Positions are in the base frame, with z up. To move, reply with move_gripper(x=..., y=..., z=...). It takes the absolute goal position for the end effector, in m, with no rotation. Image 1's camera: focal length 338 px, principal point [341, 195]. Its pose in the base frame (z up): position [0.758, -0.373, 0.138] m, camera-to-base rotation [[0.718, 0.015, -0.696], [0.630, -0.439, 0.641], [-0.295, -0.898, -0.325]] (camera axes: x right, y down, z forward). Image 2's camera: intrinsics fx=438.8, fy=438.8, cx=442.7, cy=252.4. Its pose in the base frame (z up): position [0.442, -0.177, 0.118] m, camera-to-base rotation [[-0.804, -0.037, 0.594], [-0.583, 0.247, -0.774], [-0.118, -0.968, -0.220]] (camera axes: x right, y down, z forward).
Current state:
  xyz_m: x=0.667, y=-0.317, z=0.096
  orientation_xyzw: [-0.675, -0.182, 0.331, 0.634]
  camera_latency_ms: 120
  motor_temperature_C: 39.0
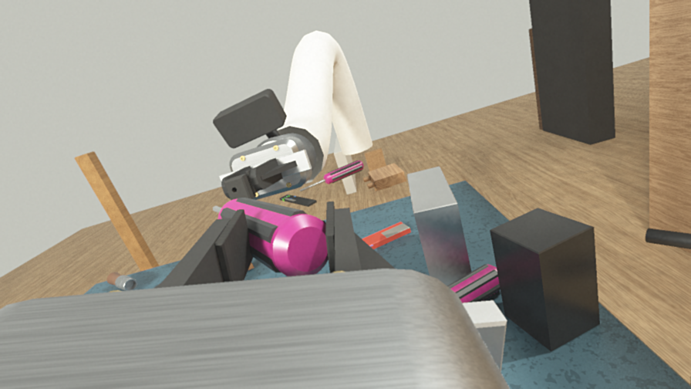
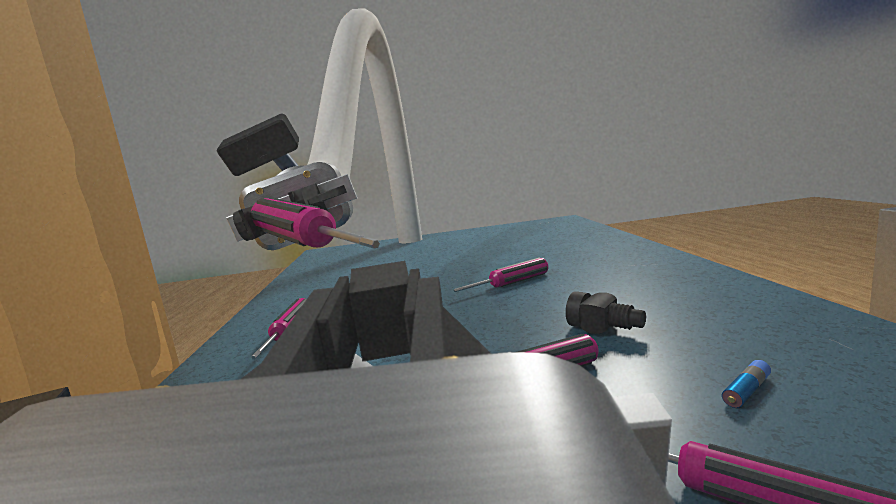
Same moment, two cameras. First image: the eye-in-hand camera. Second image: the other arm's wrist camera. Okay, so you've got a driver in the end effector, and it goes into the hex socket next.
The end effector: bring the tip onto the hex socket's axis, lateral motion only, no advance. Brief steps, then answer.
Now at x=0.667, y=-0.317, z=0.096
Move by x=-0.002, y=-0.002, z=0.003
x: 0.667 - 0.002 = 0.665
y: -0.317 - 0.002 = -0.319
z: 0.096 + 0.003 = 0.099
Answer: move_gripper(x=0.665, y=-0.319, z=0.099)
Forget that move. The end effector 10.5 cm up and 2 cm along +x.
move_gripper(x=0.687, y=-0.317, z=0.201)
